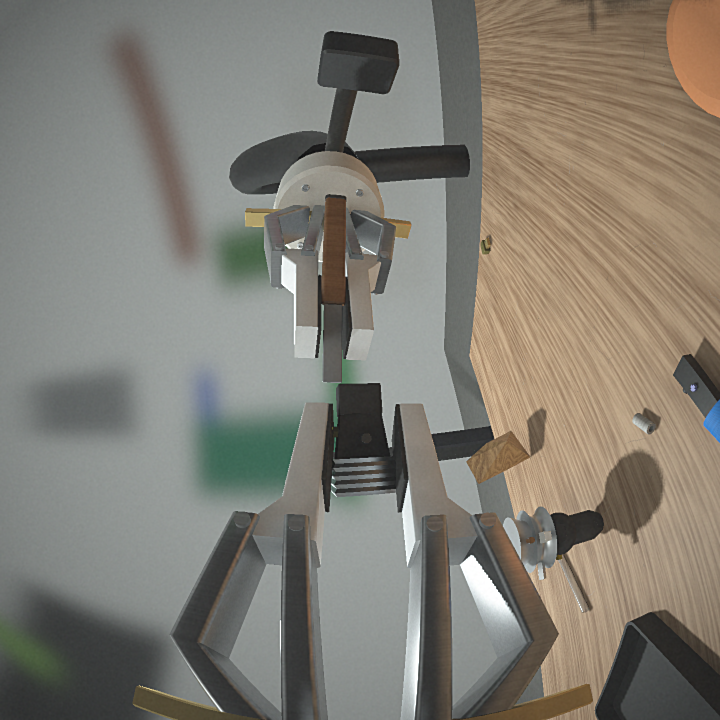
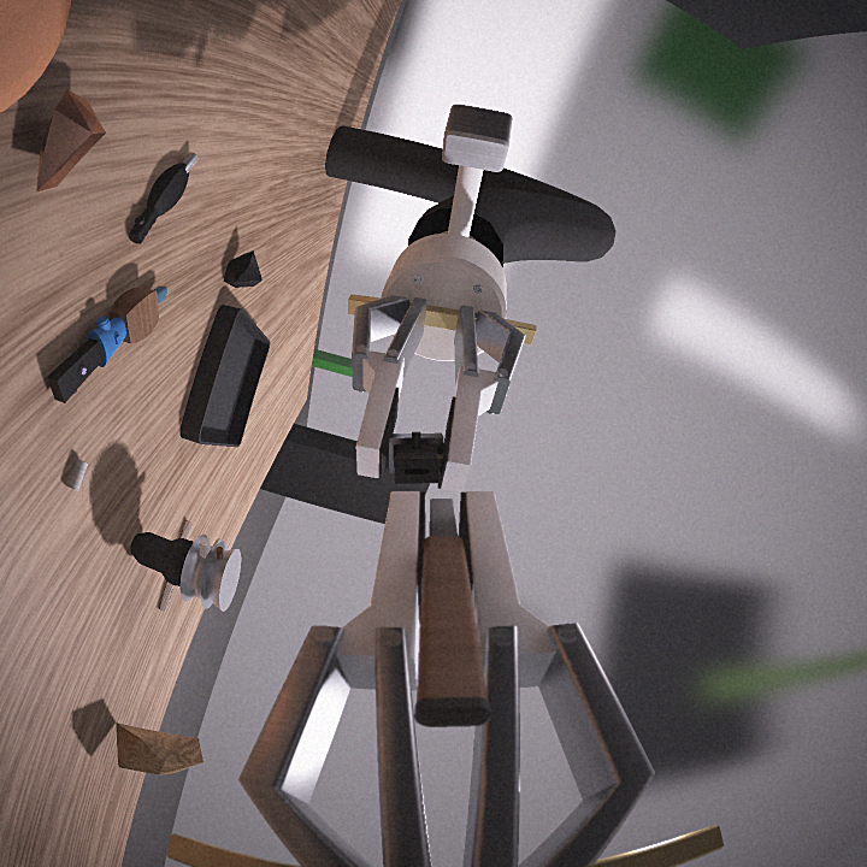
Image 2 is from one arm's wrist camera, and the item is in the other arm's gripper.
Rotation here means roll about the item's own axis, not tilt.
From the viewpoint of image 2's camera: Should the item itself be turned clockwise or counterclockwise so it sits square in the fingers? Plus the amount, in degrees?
Clockwise, 10°
